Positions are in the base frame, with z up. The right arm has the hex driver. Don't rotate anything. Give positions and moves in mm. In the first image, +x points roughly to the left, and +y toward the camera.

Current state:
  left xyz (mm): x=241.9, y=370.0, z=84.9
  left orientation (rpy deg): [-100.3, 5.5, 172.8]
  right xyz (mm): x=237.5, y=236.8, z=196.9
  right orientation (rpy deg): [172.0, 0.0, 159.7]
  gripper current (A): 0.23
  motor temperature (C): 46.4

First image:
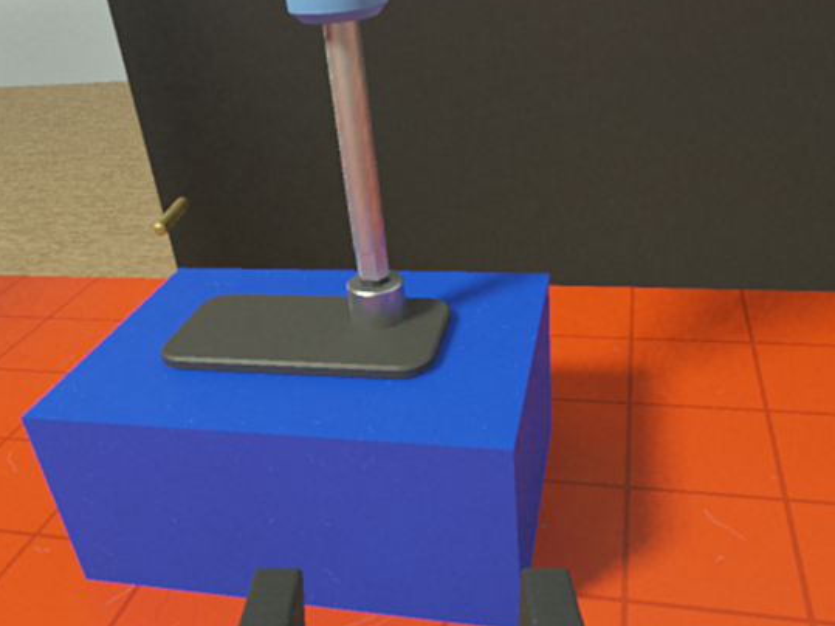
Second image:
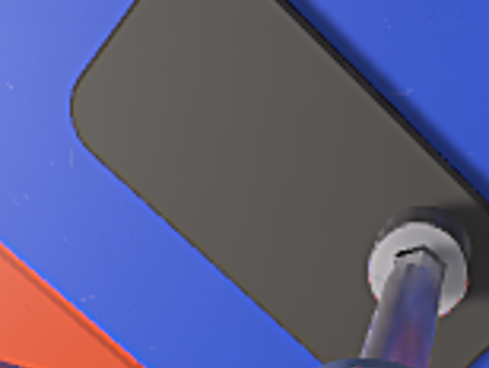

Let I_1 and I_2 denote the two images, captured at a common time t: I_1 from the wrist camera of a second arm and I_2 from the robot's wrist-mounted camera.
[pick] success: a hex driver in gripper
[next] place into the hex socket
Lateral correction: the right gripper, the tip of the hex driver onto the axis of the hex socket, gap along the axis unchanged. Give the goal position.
x=237.4, y=236.7, z=196.9
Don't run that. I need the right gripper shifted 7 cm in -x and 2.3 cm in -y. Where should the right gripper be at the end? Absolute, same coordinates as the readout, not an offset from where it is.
x=167.5, y=213.8, z=196.9
